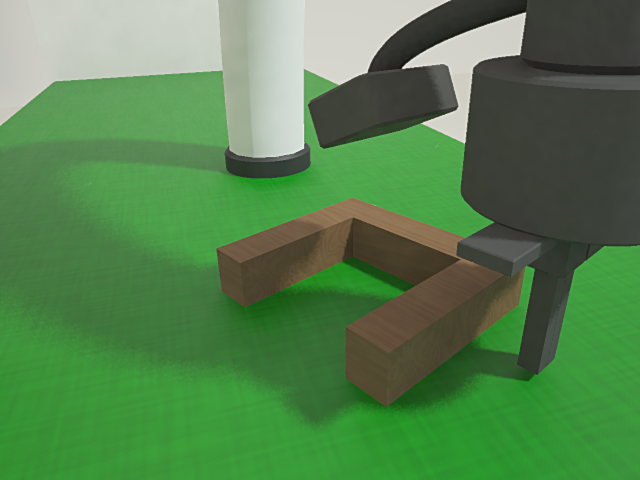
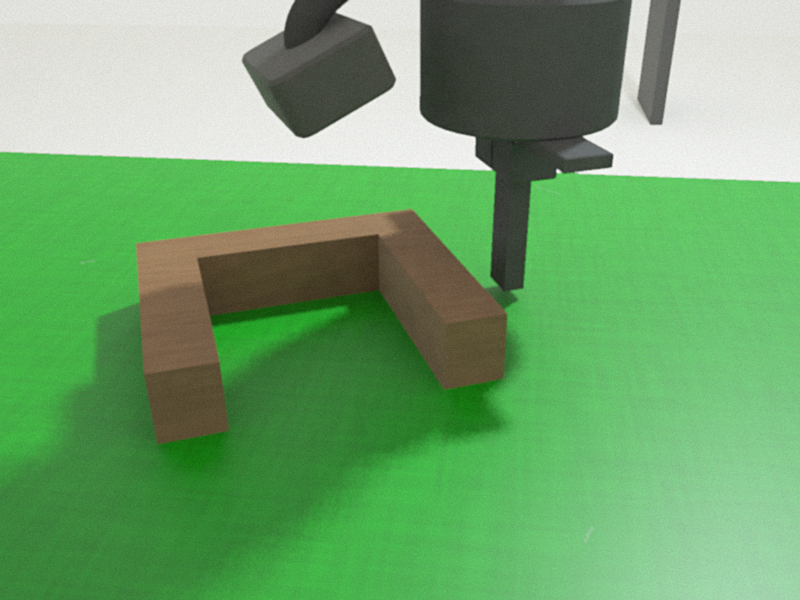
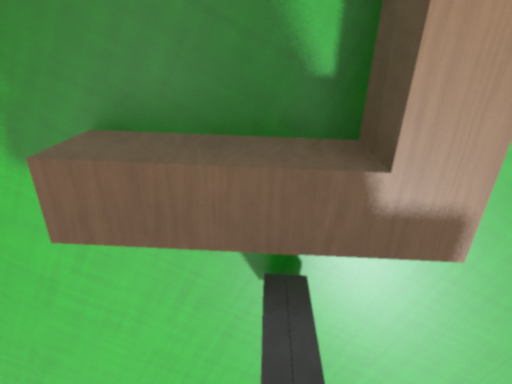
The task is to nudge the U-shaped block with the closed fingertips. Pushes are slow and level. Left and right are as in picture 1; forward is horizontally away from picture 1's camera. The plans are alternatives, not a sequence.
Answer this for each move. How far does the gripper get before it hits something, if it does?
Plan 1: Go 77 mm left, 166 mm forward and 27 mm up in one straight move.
About 30 mm
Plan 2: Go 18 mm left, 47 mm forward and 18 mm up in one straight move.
About 31 mm
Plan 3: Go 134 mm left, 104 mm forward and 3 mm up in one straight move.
About 28 mm
